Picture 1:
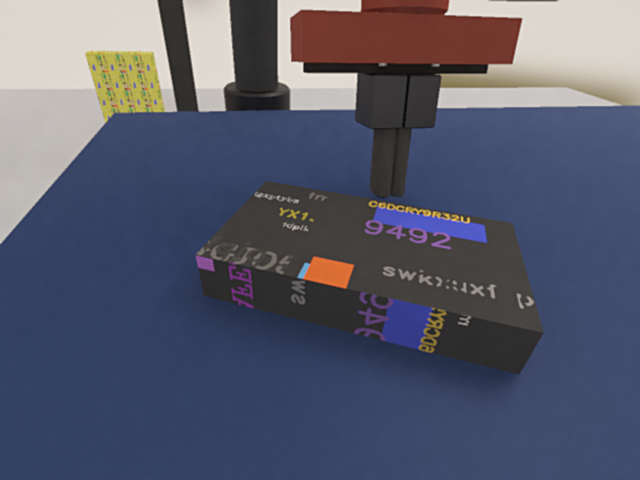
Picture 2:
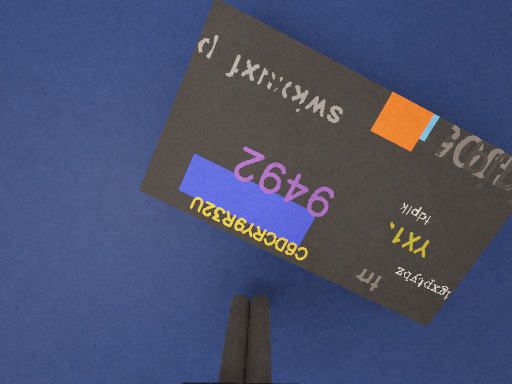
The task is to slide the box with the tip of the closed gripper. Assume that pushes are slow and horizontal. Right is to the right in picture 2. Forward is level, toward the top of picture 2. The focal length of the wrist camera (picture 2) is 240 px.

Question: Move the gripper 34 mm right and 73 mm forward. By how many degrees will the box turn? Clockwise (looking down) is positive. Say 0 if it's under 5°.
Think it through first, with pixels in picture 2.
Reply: The push goes from [250, 309] to [317, 185].
In picture 2, it goes mostly up.
The center of mass is at [325, 177].
The push's line passes through the center of mass.
Pushing up, through the center of mass, slides it with almost no turn.
Answer: 0

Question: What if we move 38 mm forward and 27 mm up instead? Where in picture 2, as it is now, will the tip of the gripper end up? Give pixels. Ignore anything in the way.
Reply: [247, 273]
